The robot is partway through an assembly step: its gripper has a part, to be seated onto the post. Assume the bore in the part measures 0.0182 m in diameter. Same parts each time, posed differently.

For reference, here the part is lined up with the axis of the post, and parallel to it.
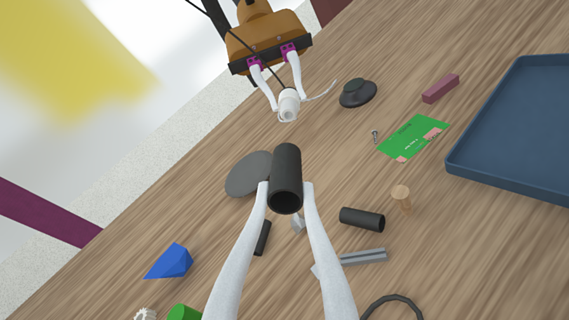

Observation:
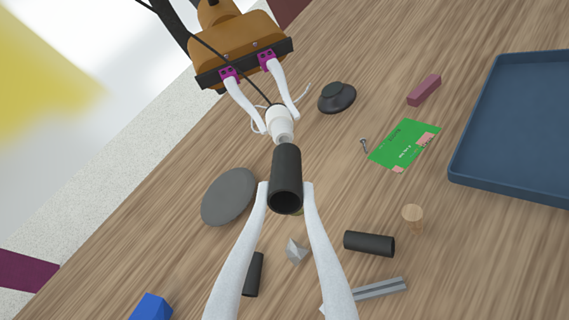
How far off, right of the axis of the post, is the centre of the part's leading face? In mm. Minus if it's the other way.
-0.6
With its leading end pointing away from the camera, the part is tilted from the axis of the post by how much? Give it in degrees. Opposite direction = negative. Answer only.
2
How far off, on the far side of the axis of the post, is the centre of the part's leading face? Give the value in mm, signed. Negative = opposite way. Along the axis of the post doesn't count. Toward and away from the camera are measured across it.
2.1
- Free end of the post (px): (284, 140)
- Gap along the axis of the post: 17.4 mm

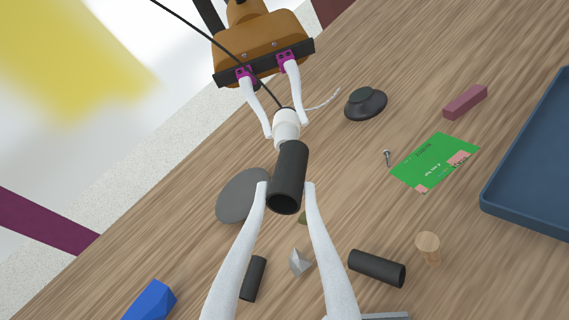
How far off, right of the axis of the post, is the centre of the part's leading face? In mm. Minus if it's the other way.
7.5
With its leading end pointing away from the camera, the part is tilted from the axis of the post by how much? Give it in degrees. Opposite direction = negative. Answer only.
-7
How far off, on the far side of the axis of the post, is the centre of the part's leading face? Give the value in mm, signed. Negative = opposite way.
0.1
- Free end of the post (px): (285, 147)
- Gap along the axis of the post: 4.6 mm

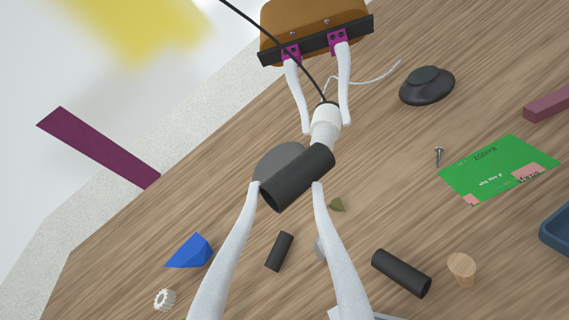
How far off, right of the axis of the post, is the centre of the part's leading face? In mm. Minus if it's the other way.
2.6
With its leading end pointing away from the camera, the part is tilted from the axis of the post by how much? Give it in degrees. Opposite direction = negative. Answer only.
-9
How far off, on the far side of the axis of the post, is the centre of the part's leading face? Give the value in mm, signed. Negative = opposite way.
-3.4
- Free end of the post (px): (320, 150)
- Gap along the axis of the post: 7.4 mm

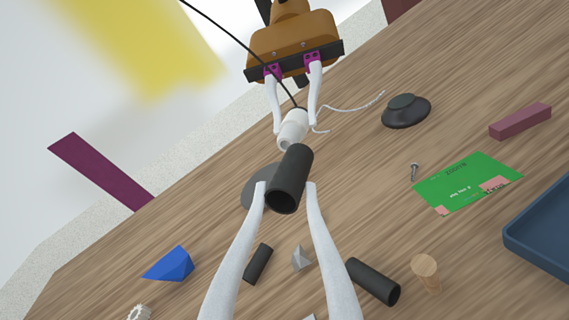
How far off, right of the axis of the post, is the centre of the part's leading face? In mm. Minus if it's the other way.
13.5
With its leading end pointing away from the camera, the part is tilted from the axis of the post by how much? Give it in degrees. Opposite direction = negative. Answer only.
0
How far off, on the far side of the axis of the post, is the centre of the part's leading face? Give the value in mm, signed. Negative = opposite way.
-5.0
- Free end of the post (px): (285, 145)
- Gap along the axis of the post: 10.4 mm

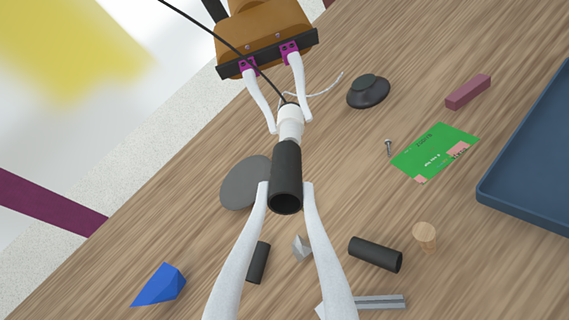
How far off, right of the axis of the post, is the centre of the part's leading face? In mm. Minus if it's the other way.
-2.2
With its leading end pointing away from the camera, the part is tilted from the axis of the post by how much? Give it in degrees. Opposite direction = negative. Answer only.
0
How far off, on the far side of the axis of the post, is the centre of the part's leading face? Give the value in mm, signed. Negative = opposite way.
-0.9
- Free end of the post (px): (290, 144)
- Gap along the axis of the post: 10.6 mm

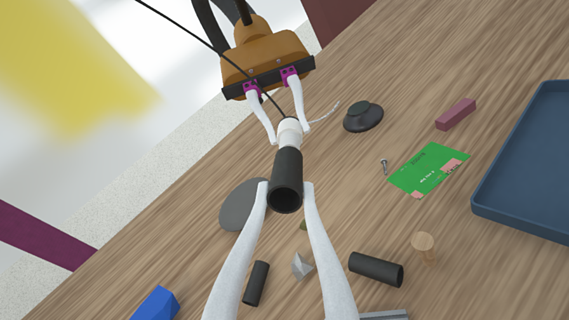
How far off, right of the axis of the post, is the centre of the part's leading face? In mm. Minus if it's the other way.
-0.2
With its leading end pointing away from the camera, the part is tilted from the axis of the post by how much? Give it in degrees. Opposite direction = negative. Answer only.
2
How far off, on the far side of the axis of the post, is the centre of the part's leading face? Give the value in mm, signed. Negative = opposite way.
-4.1
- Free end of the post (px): (289, 151)
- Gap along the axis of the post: 17.9 mm

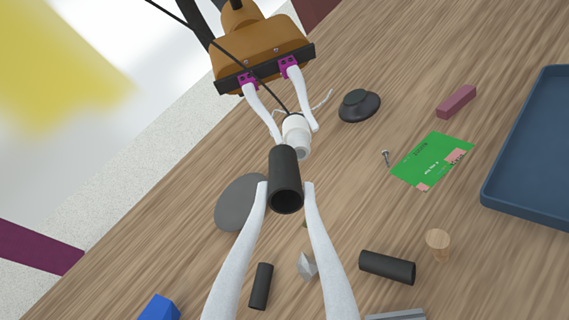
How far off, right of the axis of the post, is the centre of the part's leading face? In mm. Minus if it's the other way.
-13.4
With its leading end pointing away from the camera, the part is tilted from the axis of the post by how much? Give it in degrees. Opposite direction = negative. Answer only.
2
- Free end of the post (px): (300, 153)
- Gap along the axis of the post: 0.6 mm
